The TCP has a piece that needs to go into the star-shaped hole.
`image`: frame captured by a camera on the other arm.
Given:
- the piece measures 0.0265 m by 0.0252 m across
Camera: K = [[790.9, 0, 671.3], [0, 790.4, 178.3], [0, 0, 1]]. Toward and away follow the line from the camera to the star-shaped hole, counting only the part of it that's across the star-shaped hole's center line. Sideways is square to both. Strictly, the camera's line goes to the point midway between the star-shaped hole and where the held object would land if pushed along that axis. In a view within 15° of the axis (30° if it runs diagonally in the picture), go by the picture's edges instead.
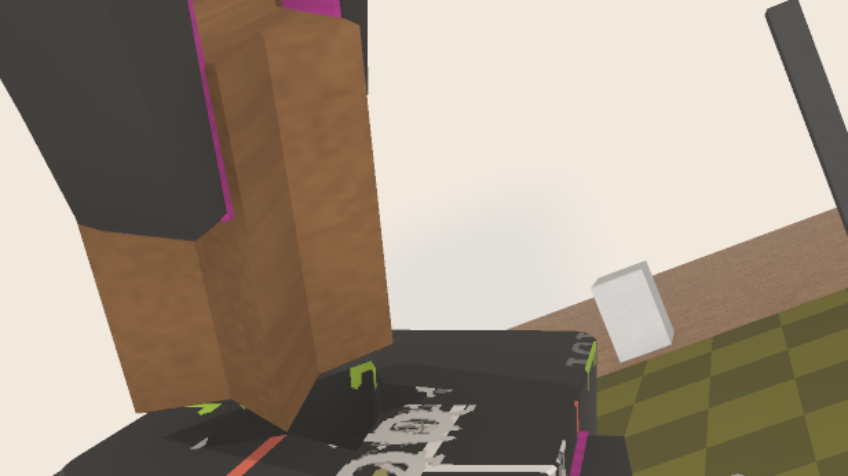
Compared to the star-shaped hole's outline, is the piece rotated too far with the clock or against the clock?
with

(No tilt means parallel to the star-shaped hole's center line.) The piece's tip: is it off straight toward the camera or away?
Away, by 20°.

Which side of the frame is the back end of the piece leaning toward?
Left

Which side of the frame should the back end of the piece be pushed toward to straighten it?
Right

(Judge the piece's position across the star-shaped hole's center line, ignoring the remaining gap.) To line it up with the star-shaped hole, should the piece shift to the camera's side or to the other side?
the camera's side

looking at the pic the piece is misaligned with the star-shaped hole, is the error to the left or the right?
to the left
